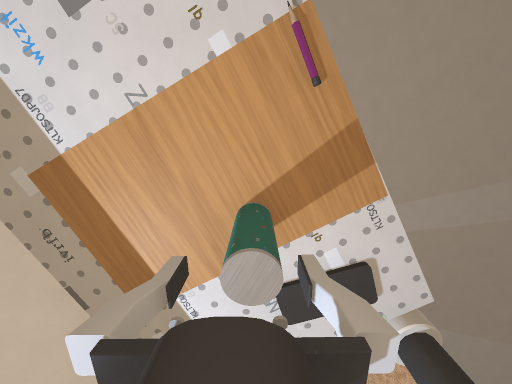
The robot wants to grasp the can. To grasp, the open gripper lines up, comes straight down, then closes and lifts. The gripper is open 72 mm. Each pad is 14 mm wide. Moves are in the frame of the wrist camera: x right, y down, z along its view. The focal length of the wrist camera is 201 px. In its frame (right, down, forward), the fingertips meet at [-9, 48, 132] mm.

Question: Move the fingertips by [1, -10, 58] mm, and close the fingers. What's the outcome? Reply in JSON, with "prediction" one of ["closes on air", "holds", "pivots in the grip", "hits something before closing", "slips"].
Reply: {"prediction": "slips"}

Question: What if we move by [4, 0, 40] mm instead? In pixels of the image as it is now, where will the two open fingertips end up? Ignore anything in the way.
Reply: [208, 248] and [292, 247]

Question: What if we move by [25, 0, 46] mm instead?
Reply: [233, 246] and [315, 245]

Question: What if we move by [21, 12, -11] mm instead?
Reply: [216, 292] and [335, 290]

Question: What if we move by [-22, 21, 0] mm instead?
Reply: [154, 297] and [263, 296]
